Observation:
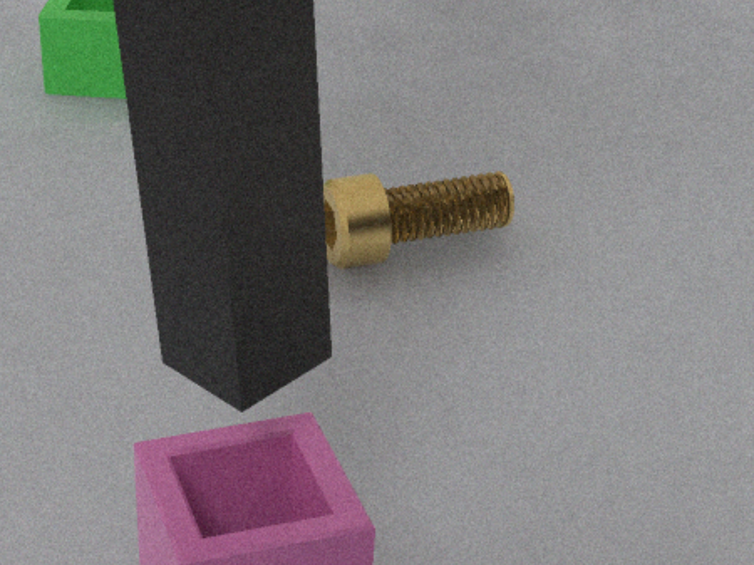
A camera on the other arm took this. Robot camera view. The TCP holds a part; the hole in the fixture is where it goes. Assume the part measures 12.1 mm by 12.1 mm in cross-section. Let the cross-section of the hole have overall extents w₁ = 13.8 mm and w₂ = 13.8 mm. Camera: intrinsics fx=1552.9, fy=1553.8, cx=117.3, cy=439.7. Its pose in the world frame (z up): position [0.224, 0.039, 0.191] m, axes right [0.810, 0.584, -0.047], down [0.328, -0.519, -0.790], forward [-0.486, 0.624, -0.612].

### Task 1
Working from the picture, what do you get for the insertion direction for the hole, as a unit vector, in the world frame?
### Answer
[0.00, 0.00, -1.00]
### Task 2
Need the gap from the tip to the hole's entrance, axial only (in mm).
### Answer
13.4 mm
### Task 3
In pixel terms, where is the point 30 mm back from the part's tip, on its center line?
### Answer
(220, 88)
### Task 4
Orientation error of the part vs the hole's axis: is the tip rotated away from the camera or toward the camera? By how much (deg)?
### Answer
Away, 1°
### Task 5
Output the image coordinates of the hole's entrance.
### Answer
(249, 481)
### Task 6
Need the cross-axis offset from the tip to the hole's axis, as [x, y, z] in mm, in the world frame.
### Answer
[1.9, -2.4, 0.0]
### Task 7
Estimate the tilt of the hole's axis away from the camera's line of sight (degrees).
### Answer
51°
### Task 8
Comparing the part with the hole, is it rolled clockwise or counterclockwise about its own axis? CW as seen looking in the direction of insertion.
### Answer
Counterclockwise
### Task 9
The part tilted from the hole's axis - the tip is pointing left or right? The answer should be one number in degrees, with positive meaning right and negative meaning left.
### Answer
5
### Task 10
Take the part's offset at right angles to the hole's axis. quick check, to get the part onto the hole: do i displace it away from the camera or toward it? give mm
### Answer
toward the camera, 3.0 mm
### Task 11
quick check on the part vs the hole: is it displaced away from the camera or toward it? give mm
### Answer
away from the camera, 3.0 mm
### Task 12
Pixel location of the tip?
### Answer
(246, 359)
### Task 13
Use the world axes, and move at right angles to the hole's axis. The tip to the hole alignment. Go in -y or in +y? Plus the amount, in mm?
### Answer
-y, 2.4 mm
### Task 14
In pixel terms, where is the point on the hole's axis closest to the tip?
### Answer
(250, 377)
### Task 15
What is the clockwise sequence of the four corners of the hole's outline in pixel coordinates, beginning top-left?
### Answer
(169, 453), (292, 431), (334, 511), (202, 535)
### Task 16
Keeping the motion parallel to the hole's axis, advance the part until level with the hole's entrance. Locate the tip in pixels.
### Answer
(246, 463)
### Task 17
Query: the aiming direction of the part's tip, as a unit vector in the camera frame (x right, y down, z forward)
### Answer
[0.13, 0.77, 0.62]
